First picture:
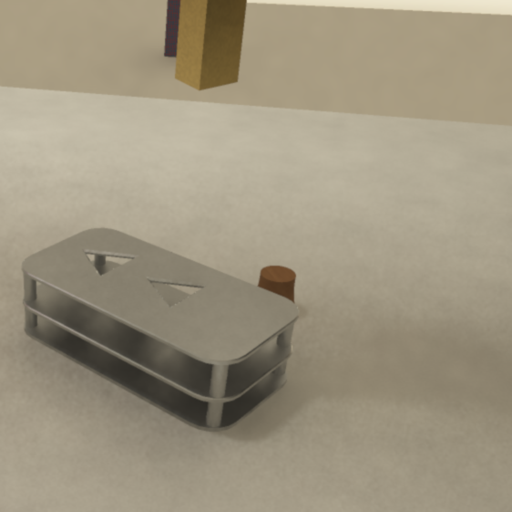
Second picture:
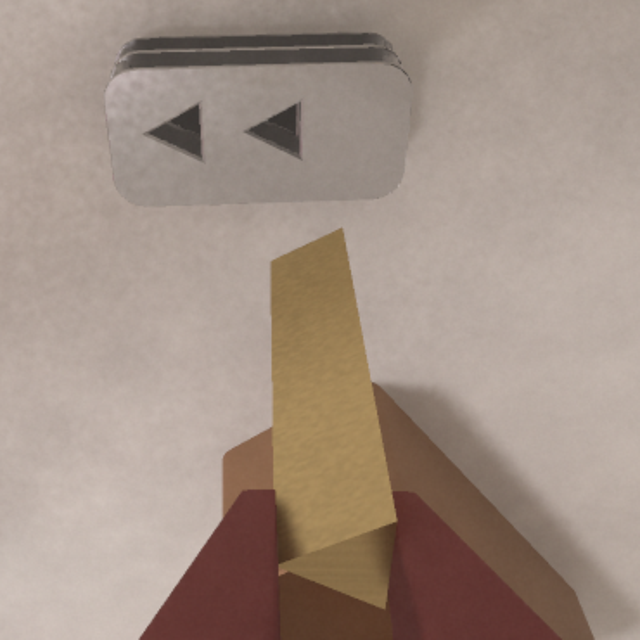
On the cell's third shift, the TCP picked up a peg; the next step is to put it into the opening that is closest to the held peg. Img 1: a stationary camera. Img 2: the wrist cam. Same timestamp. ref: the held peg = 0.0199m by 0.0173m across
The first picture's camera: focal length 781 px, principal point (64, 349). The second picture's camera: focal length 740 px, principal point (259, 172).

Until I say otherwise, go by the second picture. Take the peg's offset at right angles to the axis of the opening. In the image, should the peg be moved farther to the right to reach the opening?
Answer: No
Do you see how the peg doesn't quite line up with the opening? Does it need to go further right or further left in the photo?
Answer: It needs to go further left.
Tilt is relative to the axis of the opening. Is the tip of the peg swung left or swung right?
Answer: It's swung right.
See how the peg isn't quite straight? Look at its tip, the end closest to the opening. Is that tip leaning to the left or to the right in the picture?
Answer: Right
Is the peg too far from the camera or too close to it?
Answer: Too close to the camera, by 1 mm.
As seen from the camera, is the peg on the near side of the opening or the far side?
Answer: near
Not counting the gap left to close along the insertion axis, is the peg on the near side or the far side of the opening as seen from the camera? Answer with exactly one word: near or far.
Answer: near
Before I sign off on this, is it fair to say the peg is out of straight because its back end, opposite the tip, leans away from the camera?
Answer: No
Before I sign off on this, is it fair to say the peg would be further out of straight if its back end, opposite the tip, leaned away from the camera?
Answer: No
